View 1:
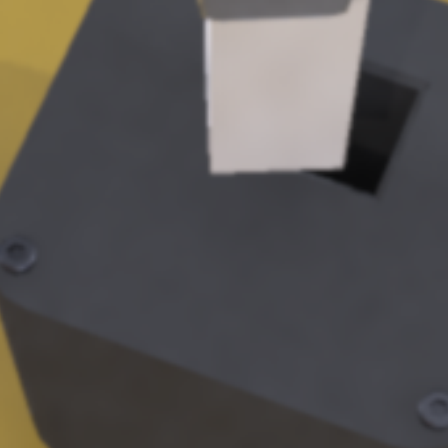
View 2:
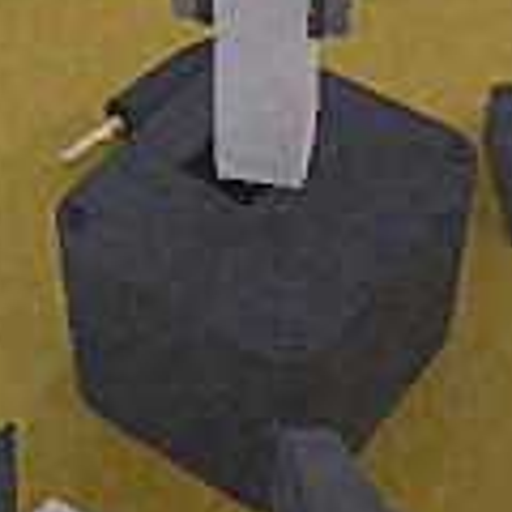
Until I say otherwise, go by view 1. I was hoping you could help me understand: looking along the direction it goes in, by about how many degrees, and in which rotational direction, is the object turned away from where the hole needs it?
24° counterclockwise
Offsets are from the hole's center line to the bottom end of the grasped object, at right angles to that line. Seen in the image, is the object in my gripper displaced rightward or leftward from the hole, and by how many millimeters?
Leftward, 7.4 mm
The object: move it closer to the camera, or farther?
Farther
